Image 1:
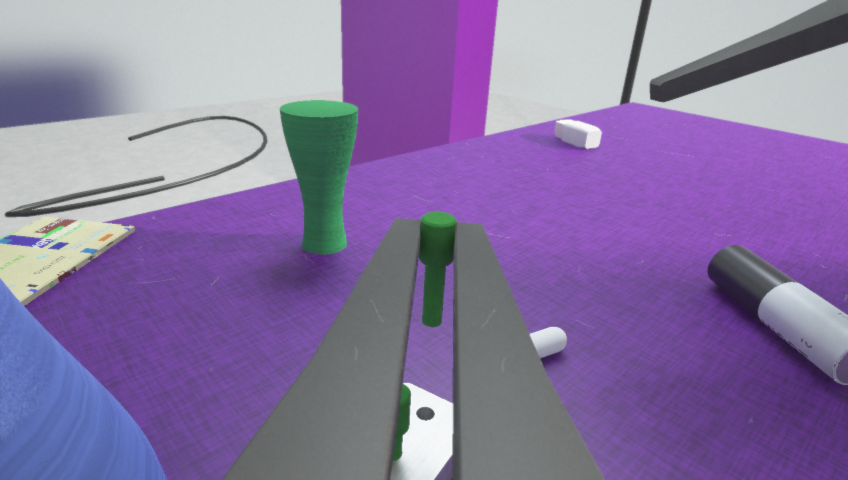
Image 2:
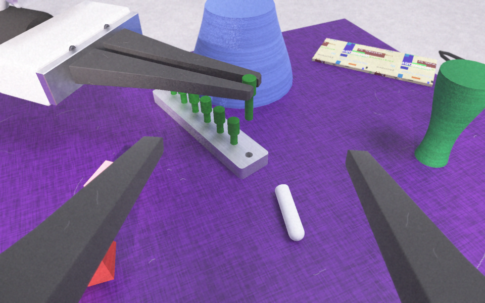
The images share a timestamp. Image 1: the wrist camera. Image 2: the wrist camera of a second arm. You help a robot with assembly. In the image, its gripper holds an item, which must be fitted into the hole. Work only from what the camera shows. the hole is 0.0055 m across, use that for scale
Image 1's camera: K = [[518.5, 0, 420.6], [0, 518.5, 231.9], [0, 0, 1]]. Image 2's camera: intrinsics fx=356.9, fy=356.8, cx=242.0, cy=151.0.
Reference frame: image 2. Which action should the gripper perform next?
It's lined up and straight, so slide it straight in.
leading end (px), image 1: (431, 321)
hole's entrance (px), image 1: (425, 413)
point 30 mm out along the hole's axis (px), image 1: (431, 328)
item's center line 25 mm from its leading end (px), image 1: (437, 235)
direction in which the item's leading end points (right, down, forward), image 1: [-0.05, 0.90, 0.43]
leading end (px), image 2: (249, 118)
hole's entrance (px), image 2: (248, 154)
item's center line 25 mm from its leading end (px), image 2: (249, 84)
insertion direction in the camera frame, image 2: [0.01, 0.73, 0.68]
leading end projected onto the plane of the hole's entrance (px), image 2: (248, 154)
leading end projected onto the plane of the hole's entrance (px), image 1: (425, 413)
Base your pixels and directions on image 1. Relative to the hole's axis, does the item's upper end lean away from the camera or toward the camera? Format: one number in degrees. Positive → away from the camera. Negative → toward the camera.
0
